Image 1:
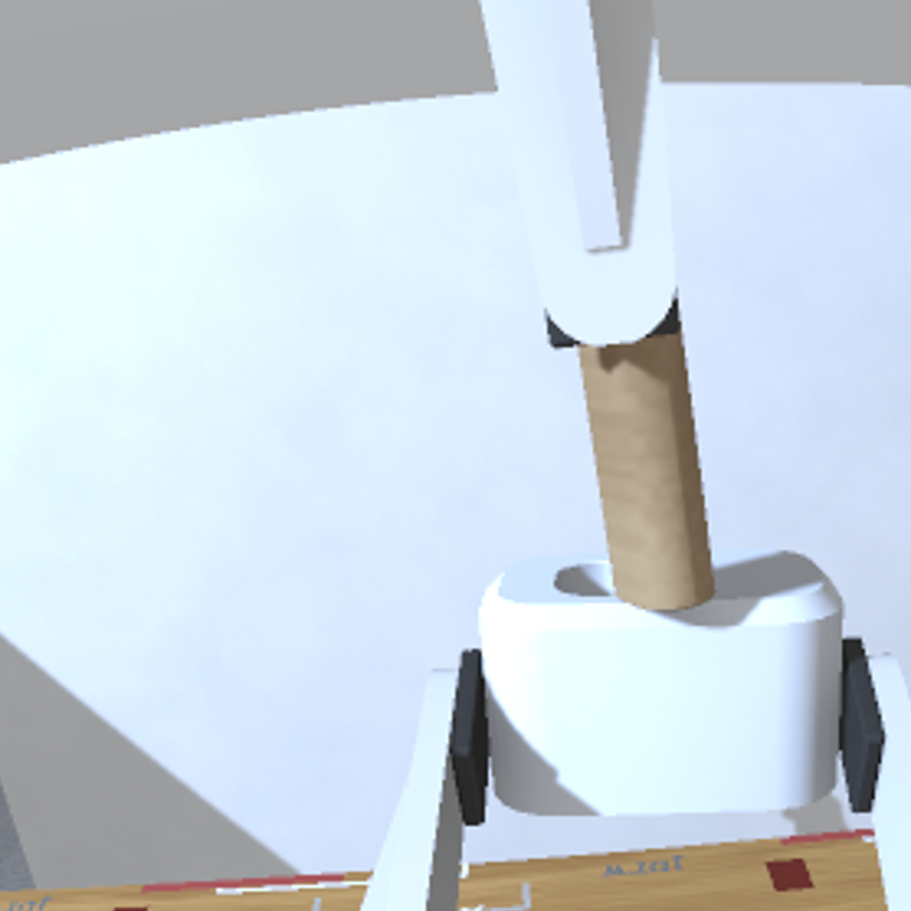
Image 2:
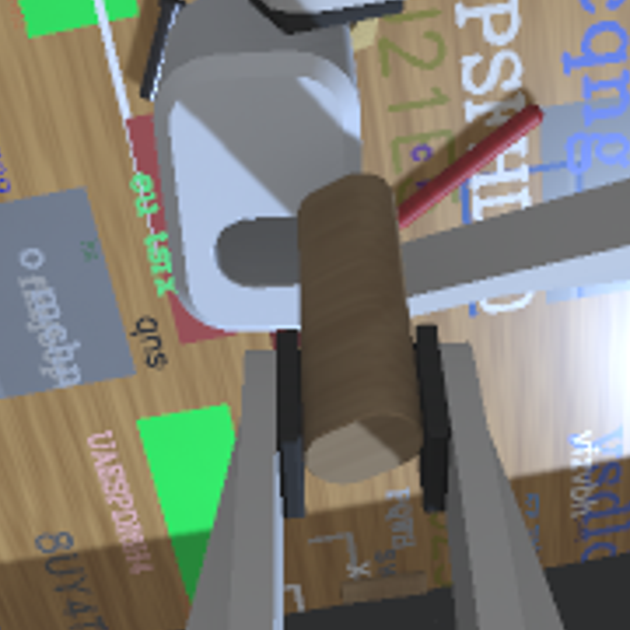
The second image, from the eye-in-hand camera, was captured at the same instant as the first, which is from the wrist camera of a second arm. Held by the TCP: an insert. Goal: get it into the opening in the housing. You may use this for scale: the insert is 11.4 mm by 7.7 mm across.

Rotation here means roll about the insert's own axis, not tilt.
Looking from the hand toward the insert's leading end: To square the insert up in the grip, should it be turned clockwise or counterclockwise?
Clockwise
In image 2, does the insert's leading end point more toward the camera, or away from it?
Away
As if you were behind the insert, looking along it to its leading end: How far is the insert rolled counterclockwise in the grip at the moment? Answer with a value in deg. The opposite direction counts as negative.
28
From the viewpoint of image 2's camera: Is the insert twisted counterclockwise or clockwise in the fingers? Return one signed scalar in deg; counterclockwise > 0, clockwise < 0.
28
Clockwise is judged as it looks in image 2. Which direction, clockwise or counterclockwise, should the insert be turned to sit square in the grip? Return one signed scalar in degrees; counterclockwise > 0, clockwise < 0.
-28
